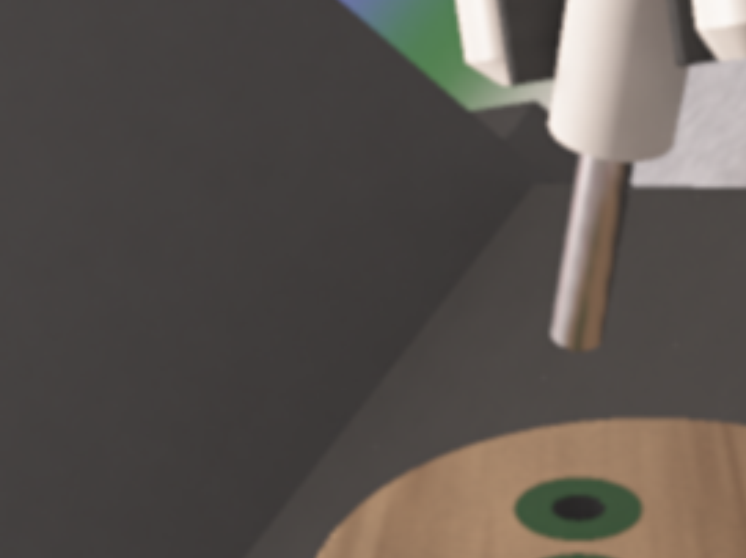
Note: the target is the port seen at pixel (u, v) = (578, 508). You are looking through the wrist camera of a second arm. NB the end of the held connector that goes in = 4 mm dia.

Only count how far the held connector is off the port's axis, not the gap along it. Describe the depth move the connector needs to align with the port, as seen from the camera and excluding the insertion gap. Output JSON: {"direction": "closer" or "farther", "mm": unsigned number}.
{"direction": "closer", "mm": 4.5}

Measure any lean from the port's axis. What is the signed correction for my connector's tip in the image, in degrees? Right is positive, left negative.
8.3°

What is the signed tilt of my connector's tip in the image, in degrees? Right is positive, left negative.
-8.3°

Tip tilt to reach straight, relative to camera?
11.4° toward the camera.

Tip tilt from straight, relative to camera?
11.4° away from the camera.

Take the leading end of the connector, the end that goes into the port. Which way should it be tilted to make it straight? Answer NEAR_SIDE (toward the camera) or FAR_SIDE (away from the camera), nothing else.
NEAR_SIDE
